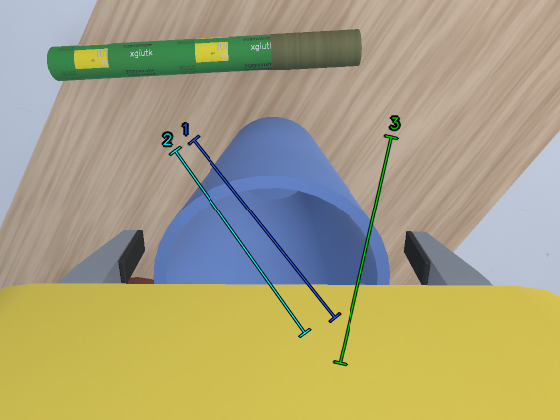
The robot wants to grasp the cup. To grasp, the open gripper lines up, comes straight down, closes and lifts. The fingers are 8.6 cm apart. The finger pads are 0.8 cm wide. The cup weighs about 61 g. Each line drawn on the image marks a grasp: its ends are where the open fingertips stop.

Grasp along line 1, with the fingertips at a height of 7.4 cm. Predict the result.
It's held firmly, and lifts cleanly.
